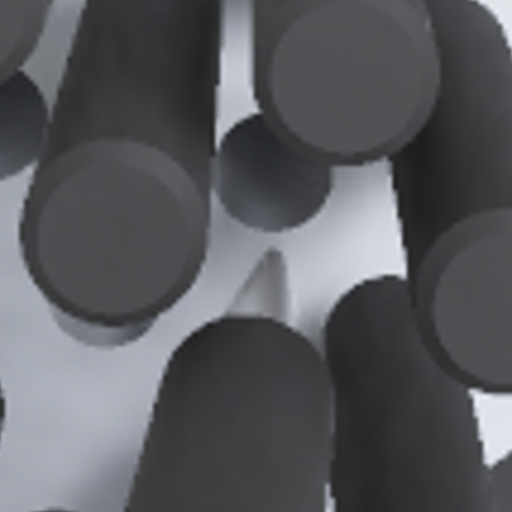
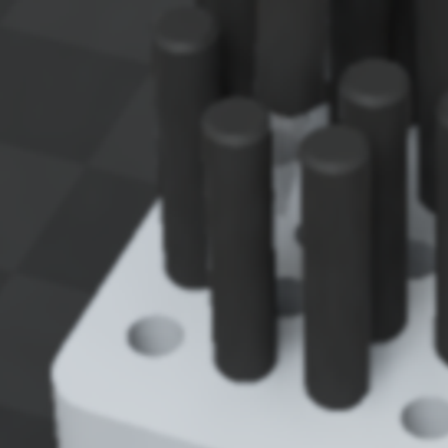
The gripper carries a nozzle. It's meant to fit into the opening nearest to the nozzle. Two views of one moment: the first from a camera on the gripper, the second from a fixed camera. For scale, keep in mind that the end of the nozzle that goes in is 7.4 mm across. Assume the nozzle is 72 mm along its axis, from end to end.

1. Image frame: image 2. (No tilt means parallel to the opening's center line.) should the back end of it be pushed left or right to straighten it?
left
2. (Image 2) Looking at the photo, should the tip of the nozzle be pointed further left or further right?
It should be pointed further right.
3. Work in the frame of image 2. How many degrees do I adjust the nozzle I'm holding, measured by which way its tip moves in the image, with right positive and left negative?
3°
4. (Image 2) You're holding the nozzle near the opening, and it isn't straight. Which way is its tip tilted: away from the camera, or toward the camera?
toward
